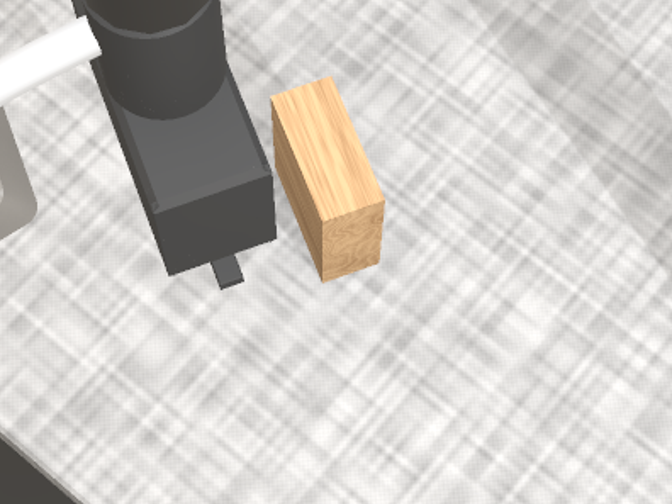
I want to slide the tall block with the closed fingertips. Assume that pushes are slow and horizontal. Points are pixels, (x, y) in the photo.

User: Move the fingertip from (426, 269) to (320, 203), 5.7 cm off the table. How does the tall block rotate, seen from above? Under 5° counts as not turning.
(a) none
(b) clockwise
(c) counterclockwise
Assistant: b
